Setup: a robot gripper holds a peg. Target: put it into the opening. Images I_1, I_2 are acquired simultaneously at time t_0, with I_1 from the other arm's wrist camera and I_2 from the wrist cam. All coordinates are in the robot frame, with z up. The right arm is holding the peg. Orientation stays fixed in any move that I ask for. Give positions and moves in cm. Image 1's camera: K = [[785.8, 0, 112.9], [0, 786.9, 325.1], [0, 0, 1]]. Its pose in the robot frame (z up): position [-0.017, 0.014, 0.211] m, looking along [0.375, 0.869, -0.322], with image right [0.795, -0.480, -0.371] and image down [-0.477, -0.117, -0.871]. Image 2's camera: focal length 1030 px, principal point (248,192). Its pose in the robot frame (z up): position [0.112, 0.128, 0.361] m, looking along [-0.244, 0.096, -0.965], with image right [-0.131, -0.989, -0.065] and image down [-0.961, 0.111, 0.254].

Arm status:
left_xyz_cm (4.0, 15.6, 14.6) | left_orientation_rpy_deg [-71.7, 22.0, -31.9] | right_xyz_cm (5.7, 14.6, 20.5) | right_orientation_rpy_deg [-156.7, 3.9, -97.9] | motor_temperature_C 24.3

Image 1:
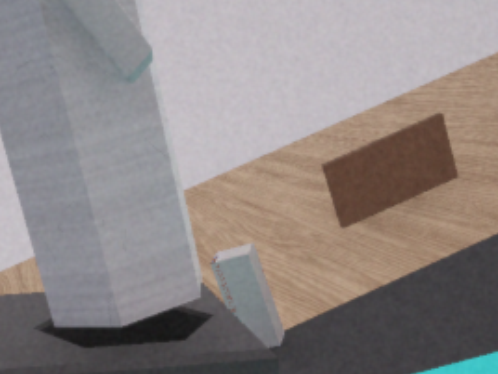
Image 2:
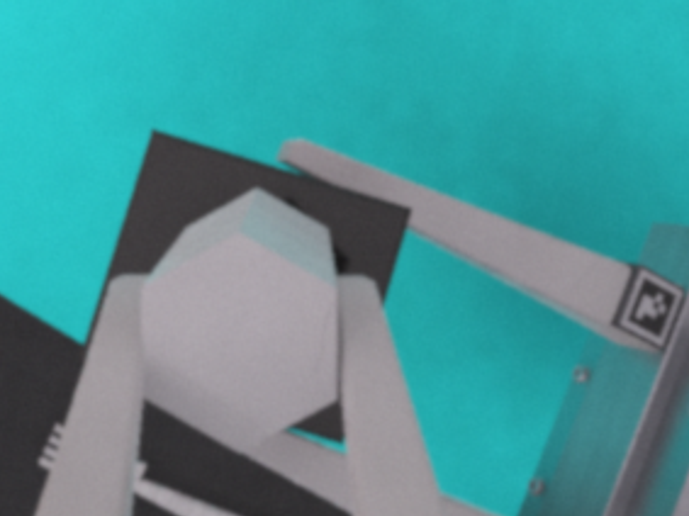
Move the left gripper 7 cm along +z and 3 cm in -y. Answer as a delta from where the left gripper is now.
(0.0, -3.0, 7.0)
